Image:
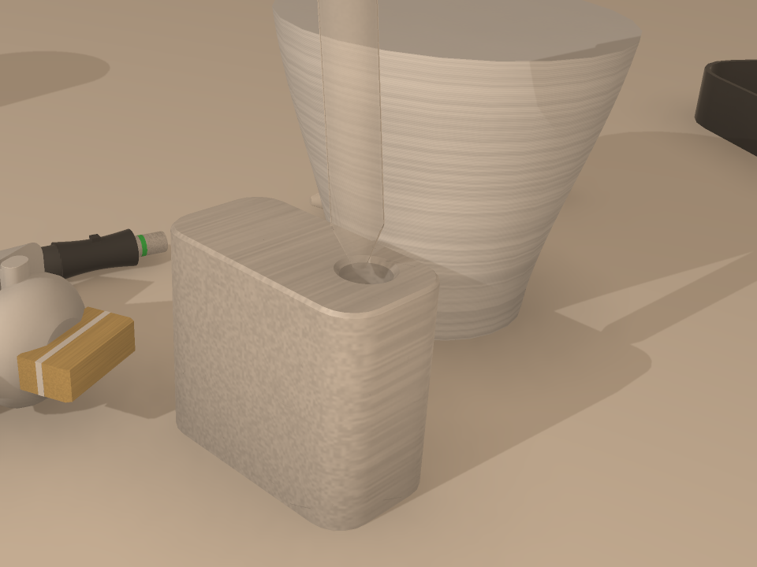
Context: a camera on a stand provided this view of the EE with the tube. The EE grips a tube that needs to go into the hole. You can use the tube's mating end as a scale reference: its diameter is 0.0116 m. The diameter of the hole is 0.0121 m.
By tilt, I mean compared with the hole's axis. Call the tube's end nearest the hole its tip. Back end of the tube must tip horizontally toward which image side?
Right
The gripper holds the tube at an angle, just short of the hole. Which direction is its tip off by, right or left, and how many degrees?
Right, 5 degrees
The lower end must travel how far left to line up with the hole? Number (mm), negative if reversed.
-2
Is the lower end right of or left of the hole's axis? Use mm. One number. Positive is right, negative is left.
-2
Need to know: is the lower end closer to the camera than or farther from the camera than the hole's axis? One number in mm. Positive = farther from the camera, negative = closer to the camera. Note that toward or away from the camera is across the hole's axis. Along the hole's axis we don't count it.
1
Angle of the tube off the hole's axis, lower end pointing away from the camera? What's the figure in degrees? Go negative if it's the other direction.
3
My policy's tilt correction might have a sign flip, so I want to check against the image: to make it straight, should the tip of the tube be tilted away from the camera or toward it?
The tip should be tilted toward the camera.
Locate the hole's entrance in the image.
[366, 269]
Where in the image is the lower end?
[359, 266]
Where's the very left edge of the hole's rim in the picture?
[339, 267]
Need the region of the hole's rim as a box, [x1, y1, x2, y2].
[339, 257, 394, 281]
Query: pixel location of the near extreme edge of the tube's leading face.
[359, 269]
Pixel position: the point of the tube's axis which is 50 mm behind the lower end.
[349, 43]
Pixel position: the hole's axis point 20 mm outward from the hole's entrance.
[372, 184]
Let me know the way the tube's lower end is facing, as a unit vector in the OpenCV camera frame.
[0.03, 0.87, 0.50]
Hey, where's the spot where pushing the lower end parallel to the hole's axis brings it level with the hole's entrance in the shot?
[359, 267]
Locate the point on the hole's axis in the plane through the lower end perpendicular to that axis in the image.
[366, 268]
